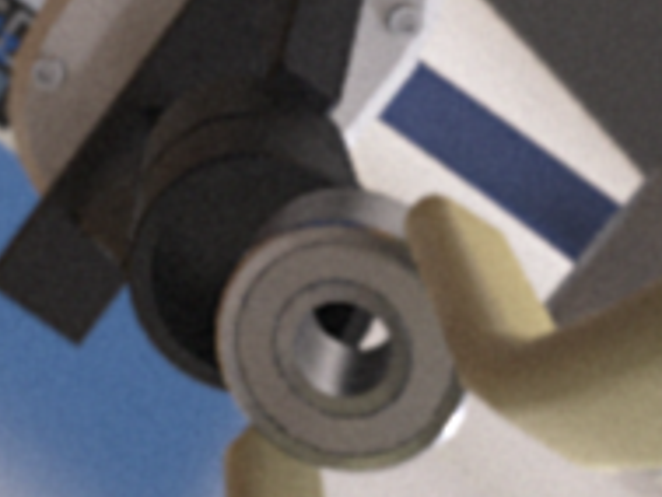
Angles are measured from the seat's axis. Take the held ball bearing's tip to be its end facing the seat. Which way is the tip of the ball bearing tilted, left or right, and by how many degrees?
Right, 11 degrees

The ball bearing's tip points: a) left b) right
b

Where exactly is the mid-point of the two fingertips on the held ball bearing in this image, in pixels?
(358, 339)

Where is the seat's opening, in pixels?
(254, 277)

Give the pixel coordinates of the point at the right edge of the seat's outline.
(359, 263)

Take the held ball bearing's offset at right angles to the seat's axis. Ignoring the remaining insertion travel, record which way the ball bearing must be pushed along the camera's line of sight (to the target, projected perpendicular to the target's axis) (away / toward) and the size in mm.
Away, 3.2 mm

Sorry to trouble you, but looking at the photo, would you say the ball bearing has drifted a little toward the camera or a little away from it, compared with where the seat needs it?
toward

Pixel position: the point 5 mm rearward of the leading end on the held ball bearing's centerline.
(347, 330)

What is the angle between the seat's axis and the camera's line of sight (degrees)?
25

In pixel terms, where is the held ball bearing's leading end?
(354, 304)

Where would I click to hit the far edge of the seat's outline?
(270, 375)

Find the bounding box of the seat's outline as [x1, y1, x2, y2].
[149, 176, 360, 376]

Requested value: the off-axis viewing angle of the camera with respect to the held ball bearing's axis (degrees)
21

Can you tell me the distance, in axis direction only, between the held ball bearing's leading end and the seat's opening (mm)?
13.2

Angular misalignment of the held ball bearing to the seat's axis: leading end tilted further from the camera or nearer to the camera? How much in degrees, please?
7° further

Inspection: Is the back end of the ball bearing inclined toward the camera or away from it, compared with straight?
The back end is inclined 7° toward the camera.
